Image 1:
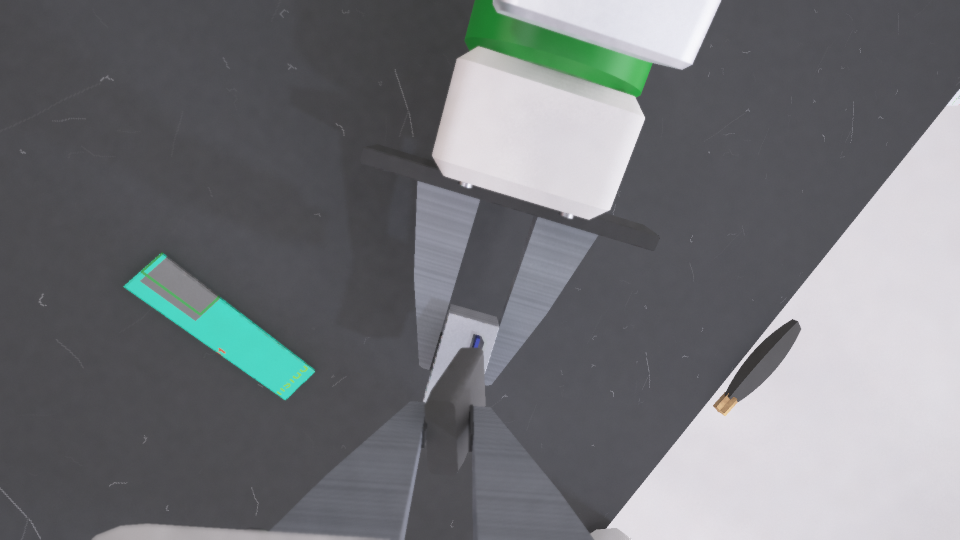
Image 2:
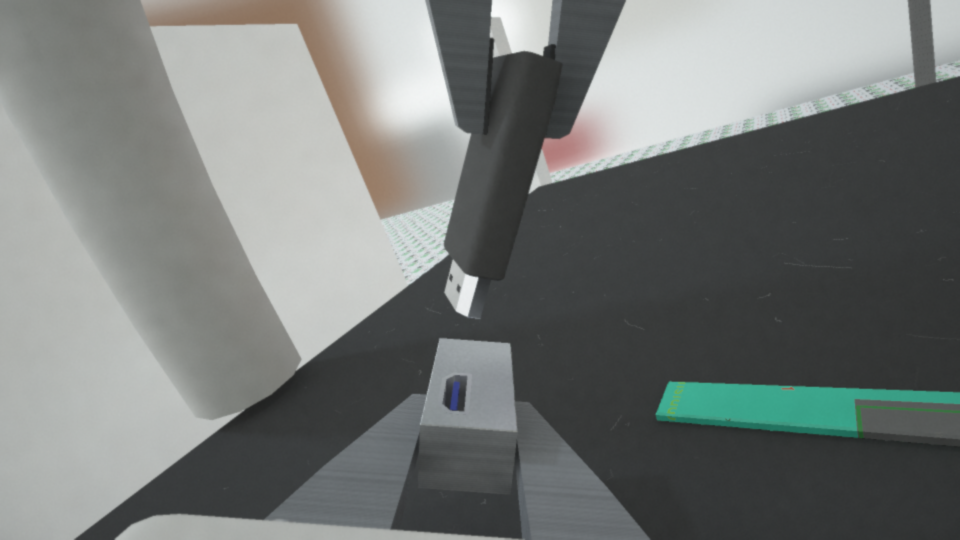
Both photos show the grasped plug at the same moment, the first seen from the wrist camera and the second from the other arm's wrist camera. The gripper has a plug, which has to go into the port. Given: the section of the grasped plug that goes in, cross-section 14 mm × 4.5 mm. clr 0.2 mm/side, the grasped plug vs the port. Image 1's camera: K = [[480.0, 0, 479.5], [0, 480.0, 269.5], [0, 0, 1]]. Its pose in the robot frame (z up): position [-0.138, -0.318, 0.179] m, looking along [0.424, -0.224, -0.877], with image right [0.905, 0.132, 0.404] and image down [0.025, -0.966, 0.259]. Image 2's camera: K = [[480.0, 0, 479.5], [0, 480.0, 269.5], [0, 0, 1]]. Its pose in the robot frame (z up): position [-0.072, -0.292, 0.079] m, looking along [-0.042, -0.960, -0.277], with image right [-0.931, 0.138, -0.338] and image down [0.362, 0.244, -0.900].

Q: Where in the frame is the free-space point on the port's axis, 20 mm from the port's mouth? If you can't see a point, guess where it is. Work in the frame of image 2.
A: [460, 310]
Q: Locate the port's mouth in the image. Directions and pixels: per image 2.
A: [455, 391]
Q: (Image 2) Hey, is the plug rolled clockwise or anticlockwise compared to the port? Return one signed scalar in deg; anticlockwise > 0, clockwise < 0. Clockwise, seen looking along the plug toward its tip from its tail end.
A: +19
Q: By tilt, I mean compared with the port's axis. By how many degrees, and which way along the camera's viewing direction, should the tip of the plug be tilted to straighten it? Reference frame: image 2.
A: 3° away from the camera
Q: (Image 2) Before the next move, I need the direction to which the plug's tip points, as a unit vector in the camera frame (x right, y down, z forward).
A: [-0.26, 0.93, 0.26]
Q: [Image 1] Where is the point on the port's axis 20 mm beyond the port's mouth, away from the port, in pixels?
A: [475, 371]
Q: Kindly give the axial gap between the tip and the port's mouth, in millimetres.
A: 22 mm
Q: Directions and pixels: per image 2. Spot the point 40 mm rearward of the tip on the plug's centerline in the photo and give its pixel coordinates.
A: [513, 105]
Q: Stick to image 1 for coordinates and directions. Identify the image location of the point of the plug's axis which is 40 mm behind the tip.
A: [449, 422]
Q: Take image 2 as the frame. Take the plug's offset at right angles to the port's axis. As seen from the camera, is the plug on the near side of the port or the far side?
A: near
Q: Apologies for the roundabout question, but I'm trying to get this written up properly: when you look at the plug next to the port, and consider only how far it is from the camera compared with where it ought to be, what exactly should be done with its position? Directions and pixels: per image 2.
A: Move it farther from the camera
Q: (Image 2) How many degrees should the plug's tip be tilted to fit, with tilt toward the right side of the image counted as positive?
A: 11°
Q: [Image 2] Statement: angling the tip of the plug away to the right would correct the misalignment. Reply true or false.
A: true
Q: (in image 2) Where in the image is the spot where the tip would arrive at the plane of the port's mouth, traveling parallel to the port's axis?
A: [454, 398]
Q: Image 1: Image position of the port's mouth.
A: [474, 353]
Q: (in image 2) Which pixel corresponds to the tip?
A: [459, 303]
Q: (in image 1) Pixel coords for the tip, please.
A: [477, 367]
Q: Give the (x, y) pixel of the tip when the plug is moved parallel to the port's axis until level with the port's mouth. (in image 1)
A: [476, 347]
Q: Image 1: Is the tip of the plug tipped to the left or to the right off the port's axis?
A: Right
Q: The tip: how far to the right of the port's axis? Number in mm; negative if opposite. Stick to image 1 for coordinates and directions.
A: +1
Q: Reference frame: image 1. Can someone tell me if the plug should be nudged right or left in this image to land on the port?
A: It should be nudged left.
